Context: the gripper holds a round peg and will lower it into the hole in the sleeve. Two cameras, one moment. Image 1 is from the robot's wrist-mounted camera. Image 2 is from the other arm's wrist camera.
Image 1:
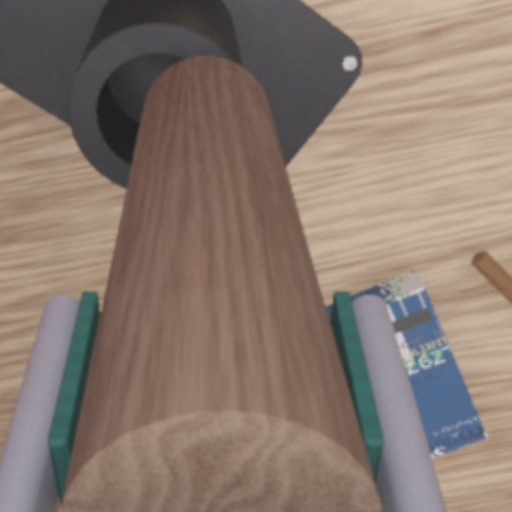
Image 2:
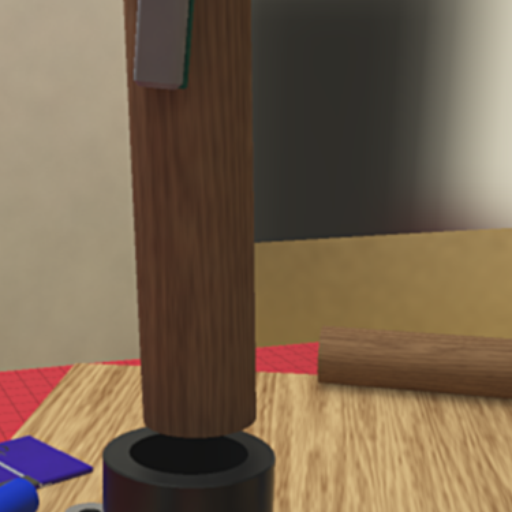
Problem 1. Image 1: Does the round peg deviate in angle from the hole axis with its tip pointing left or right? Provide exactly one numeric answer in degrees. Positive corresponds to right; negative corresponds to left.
1
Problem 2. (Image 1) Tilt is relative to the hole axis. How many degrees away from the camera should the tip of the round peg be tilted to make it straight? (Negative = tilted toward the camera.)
-3°
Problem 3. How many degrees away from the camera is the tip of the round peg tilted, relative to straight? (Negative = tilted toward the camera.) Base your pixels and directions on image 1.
3°
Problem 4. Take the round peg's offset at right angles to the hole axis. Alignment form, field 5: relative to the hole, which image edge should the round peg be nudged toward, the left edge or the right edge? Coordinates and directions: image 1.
Left edge
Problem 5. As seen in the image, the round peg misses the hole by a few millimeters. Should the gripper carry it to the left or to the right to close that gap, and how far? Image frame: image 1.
To the left, 9.9 mm
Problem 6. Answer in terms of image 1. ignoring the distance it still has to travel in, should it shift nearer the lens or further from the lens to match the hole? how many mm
further from the lens, 1.2 mm
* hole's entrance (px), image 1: (159, 115)
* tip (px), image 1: (206, 119)
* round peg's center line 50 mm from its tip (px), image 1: (210, 228)
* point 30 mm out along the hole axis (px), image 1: (153, 175)
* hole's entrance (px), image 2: (188, 451)
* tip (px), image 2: (199, 417)
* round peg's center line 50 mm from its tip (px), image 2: (193, 203)
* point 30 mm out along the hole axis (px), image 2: (190, 323)
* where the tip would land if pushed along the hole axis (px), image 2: (199, 436)
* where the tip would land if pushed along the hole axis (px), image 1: (205, 111)
